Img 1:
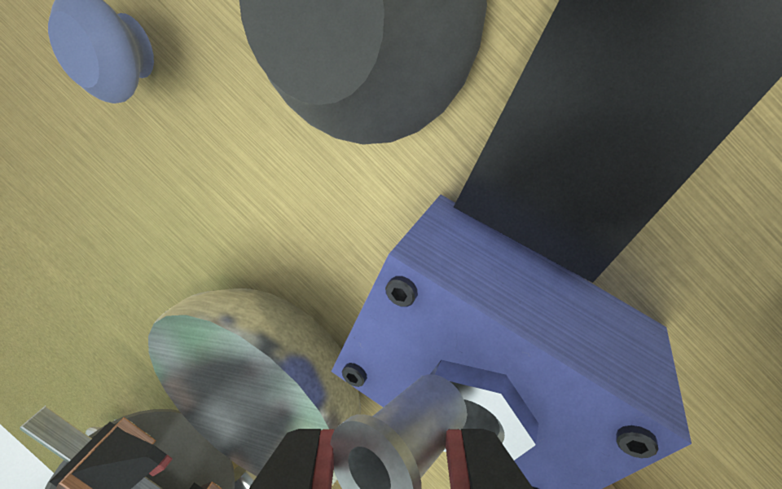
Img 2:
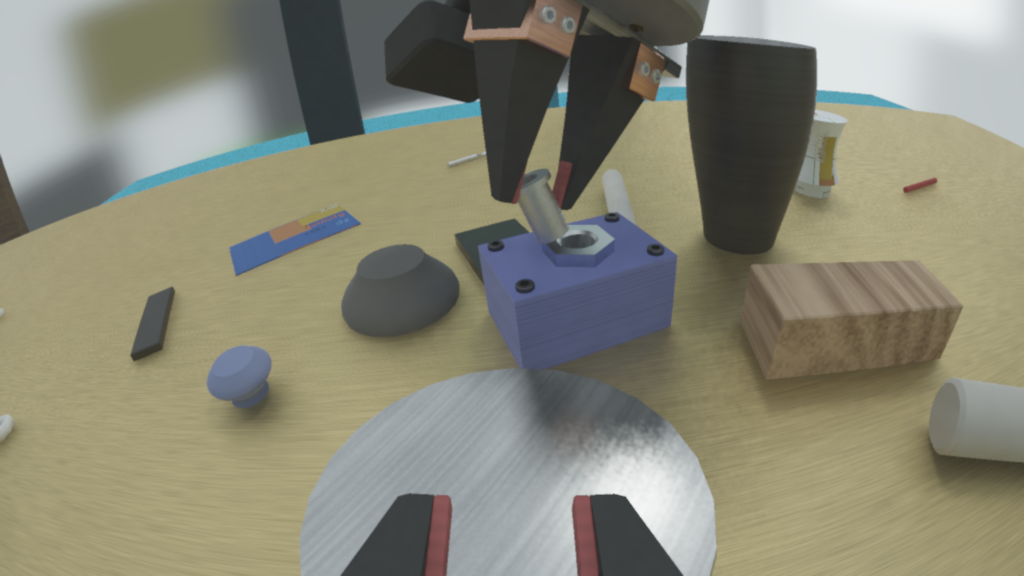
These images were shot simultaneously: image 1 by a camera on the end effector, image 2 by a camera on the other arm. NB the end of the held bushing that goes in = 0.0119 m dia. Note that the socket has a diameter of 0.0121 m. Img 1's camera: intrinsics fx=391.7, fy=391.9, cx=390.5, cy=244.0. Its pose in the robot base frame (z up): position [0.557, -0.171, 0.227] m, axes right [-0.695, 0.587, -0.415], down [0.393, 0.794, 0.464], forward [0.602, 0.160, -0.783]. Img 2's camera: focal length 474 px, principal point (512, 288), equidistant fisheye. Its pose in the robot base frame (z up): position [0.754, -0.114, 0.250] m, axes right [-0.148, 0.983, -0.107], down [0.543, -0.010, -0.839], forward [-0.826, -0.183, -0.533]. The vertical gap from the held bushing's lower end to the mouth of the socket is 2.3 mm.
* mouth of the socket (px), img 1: (467, 424)
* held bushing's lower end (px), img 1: (438, 404)
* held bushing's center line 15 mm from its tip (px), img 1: (393, 448)
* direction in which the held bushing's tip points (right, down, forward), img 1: [0.59, -0.16, 0.80]
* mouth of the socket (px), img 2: (577, 238)
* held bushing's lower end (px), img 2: (553, 234)
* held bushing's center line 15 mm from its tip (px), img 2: (534, 196)
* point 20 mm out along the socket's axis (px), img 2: (574, 184)
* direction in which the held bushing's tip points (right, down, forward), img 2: [0.44, 0.79, 0.43]
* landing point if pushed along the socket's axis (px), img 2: (553, 240)
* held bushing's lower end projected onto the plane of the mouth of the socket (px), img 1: (442, 394)
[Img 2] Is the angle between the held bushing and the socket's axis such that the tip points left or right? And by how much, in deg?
20° right
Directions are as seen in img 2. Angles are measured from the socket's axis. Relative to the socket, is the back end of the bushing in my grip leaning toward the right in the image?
No
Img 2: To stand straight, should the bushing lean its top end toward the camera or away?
toward
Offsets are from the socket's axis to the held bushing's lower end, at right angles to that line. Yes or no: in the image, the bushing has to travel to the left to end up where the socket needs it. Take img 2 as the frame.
No
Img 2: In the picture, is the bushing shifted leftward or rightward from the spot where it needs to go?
It's shifted leftward.
